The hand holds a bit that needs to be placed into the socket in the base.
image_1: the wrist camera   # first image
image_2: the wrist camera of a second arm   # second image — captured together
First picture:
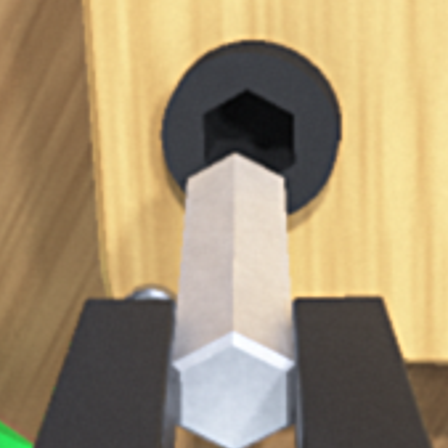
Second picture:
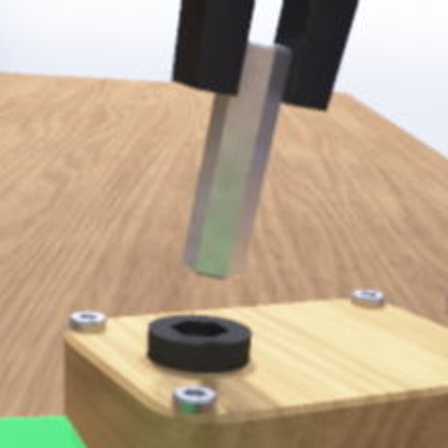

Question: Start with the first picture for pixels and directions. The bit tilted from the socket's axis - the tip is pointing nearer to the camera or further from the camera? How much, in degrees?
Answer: nearer, 1 degree
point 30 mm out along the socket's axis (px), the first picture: x=202, y=258
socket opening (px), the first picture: x=249, y=139
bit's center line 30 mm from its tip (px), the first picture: x=234, y=367
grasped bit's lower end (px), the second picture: x=211, y=272
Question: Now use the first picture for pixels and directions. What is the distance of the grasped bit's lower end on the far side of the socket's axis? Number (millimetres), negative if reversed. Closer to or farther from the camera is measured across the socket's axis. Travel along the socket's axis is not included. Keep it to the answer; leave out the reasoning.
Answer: 2.5
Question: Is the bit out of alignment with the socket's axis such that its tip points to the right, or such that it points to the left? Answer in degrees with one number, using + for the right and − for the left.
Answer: -8
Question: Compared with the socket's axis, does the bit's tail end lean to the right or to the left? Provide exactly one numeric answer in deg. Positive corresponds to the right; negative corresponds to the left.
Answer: 8
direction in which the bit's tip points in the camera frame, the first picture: [0.02, -0.36, 0.93]
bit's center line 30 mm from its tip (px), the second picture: x=253, y=72
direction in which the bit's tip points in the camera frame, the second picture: [-0.19, 0.89, 0.42]
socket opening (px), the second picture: x=199, y=328
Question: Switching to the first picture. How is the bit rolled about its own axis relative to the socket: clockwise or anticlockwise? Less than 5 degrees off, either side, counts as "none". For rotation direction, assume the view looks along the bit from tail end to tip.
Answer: none
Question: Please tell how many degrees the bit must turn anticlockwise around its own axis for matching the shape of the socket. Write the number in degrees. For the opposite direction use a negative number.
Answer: 2
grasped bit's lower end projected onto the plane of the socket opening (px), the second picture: x=207, y=333
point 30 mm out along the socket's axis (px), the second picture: x=212, y=138
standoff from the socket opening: 10.1 mm
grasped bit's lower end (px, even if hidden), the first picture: x=236, y=201
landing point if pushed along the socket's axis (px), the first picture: x=249, y=165
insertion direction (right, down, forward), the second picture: [-0.05, 0.90, 0.42]
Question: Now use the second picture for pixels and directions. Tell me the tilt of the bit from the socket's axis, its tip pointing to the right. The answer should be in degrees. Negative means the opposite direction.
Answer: -8
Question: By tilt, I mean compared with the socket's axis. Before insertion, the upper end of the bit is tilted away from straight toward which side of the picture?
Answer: Right
